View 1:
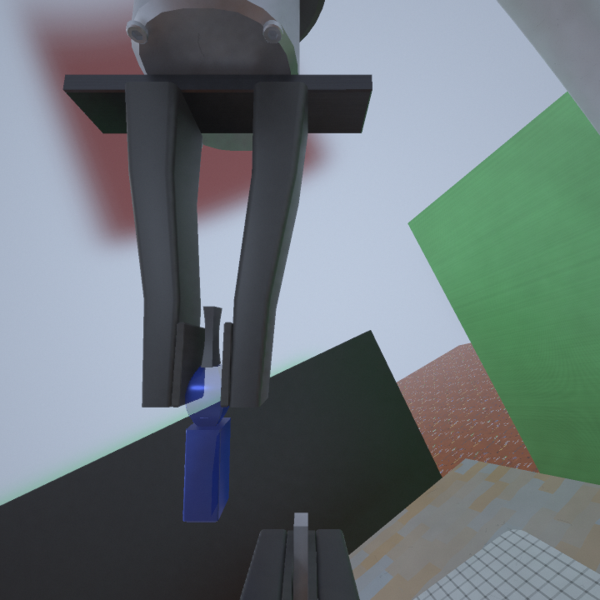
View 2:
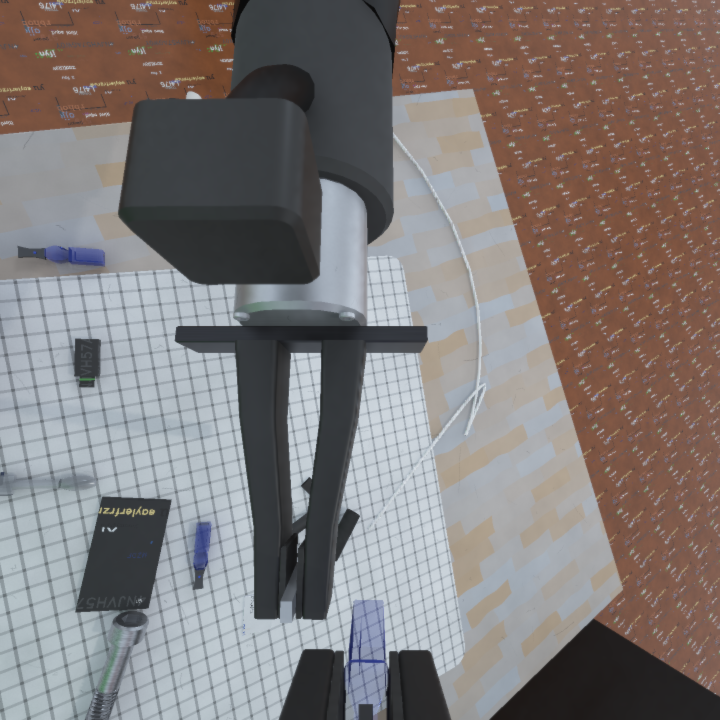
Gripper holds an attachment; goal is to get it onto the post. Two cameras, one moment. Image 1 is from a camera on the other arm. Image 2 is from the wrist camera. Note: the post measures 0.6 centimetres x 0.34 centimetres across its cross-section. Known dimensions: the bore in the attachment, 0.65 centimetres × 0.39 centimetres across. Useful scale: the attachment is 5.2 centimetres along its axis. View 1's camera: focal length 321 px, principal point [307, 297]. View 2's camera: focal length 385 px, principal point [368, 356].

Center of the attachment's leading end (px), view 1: [207, 509]
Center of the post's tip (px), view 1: [301, 519]
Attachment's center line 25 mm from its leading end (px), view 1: [210, 408]
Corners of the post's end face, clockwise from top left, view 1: [294, 512], [307, 512], [307, 526], [293, 526]
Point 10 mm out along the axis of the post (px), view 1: [301, 476]
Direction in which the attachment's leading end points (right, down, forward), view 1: [0.00, 1.00, -0.10]
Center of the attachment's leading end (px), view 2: [368, 620]
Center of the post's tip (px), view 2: [286, 612]
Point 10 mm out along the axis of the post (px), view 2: [277, 634]
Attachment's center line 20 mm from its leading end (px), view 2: [367, 668]
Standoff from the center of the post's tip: 2 mm
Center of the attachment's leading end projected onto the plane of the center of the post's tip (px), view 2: [368, 616]
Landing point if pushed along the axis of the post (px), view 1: [206, 517]
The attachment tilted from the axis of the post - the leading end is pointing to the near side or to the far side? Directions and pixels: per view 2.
Far side
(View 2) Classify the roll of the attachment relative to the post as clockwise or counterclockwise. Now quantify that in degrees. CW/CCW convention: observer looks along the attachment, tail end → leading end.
0°
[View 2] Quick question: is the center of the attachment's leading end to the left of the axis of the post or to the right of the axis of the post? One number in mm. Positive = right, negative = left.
24
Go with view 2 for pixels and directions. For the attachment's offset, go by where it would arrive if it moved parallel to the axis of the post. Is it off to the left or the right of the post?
right
